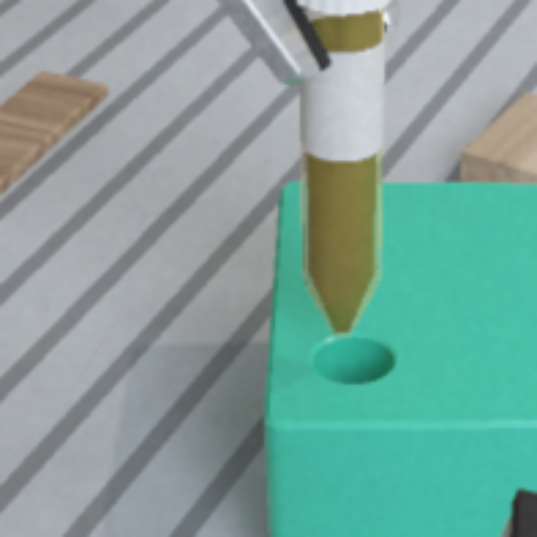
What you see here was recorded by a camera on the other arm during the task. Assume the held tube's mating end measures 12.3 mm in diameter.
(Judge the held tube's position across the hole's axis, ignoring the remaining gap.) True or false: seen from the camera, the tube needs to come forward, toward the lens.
False

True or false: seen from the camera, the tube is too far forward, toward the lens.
True

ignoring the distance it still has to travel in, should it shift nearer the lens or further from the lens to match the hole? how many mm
further from the lens, 3 mm

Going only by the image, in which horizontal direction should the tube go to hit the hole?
Rightward

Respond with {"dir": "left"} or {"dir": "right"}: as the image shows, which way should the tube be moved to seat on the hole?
{"dir": "right"}
